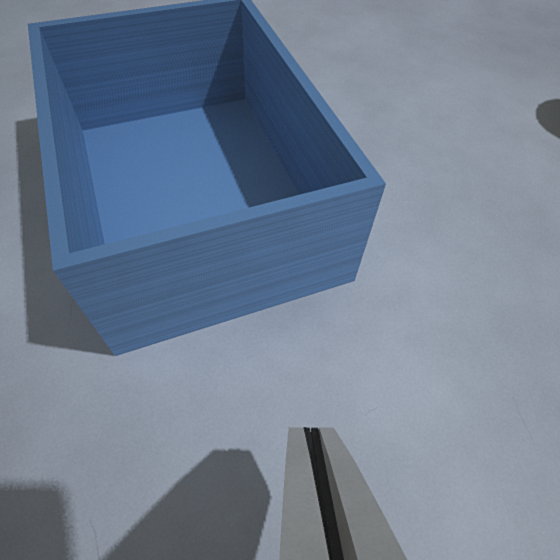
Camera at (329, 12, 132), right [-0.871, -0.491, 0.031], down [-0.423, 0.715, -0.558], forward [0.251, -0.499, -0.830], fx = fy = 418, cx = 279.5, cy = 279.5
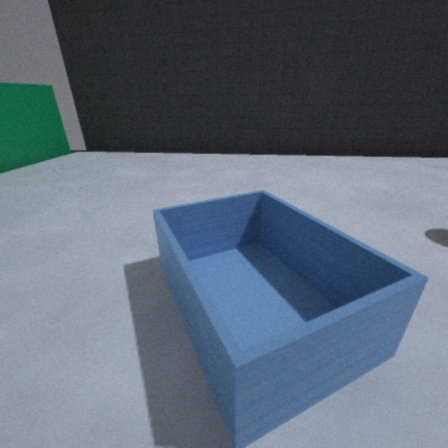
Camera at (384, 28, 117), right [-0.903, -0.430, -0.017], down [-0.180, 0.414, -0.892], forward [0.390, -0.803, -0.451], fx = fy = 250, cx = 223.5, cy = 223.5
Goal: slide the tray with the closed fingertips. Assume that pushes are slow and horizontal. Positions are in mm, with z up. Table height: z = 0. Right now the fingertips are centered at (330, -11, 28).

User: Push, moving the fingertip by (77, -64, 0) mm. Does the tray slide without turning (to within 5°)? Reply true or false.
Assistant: true

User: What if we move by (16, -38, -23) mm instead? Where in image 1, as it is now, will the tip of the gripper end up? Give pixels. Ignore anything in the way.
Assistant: (312, 338)
